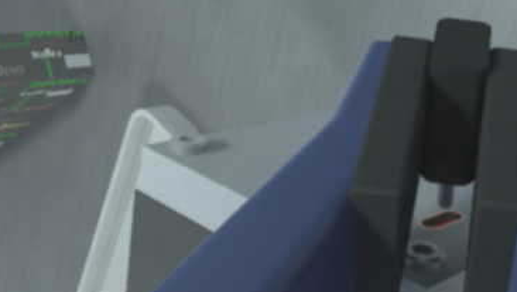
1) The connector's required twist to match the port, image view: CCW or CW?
CW
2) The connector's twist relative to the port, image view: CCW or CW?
CCW
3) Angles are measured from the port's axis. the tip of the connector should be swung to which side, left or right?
left
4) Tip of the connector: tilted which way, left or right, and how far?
2.1° to the right
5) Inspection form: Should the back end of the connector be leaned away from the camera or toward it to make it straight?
The back end should be leaned 23.1° away from the camera.
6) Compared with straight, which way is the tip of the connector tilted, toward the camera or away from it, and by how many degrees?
Away from the camera, 23.1°
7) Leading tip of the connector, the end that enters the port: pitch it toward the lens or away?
Toward the lens
